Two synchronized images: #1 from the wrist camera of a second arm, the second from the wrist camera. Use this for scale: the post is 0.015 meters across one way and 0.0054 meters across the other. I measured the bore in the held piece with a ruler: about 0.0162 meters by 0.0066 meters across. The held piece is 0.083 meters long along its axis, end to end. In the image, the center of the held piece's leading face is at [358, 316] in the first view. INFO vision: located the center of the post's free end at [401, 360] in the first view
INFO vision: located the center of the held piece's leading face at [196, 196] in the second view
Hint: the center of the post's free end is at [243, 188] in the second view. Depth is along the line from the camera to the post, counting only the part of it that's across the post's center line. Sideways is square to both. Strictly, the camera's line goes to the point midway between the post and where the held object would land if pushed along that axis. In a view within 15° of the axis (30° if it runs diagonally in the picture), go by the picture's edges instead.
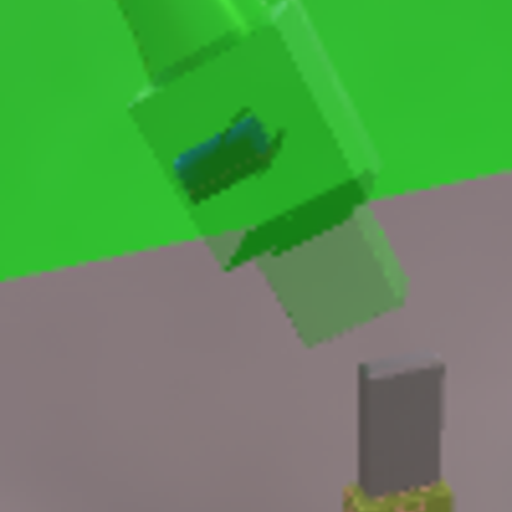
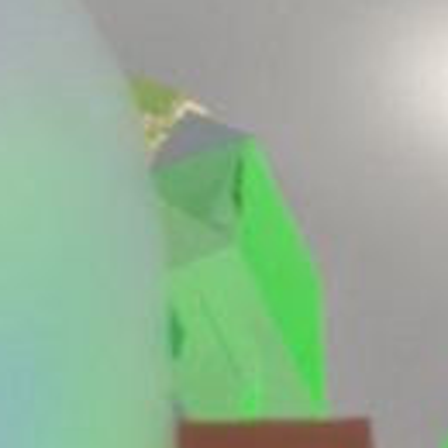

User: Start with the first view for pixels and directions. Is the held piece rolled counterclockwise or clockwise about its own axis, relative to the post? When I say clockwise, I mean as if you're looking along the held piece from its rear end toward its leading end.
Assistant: clockwise

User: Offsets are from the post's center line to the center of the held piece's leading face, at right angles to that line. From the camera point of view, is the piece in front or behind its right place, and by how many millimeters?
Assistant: Behind, 6.2 mm

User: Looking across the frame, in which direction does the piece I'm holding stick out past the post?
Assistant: To the left.

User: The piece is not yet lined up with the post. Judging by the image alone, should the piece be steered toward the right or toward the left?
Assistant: Toward the right

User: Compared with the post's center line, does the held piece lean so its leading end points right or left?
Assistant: right

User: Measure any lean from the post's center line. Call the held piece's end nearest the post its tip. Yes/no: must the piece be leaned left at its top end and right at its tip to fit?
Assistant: no

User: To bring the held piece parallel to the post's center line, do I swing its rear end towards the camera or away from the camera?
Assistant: towards

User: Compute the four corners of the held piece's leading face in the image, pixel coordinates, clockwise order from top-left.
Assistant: [315, 326], [410, 281], [404, 305], [306, 350]

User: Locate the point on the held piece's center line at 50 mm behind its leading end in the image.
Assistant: [217, 61]

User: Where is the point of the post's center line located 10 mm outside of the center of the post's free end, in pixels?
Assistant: [402, 311]

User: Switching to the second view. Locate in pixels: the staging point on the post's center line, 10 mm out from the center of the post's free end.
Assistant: [274, 203]

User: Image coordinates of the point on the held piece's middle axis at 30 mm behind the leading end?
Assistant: [170, 290]

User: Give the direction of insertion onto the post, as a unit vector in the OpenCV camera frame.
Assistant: [-0.50, -0.11, 0.86]

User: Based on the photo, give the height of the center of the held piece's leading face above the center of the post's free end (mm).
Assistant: 5.4 mm

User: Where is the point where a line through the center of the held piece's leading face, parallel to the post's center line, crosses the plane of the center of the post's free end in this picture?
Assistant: [182, 187]

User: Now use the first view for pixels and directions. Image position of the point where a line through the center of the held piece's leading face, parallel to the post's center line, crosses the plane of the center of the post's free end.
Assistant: [358, 342]

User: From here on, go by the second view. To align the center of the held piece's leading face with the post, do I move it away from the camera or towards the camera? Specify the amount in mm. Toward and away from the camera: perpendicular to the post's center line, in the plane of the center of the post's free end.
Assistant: away, 9.1 mm

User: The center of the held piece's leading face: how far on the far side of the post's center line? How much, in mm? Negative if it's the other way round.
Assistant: -9.1
